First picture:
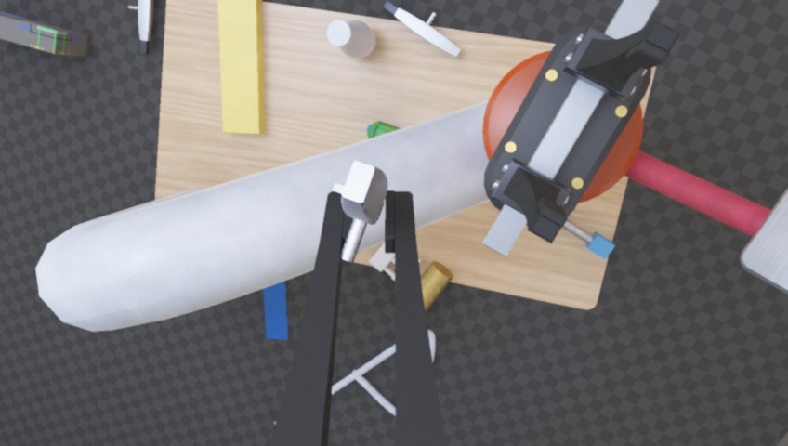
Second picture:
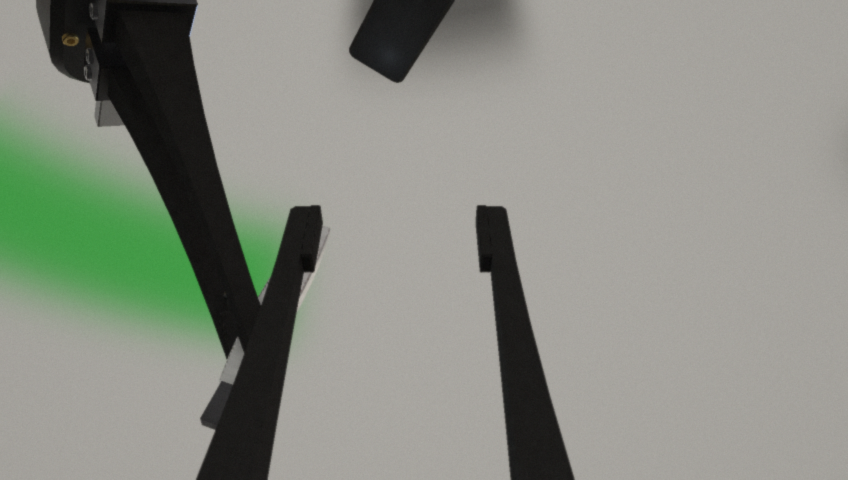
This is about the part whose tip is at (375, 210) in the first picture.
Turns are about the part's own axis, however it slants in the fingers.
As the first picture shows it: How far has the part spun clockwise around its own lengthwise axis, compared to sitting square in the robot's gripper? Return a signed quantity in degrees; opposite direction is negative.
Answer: 19
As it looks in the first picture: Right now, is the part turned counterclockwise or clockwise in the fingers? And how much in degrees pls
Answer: 19 degrees clockwise
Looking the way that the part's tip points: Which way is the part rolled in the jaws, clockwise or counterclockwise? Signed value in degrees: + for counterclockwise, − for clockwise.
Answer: -19
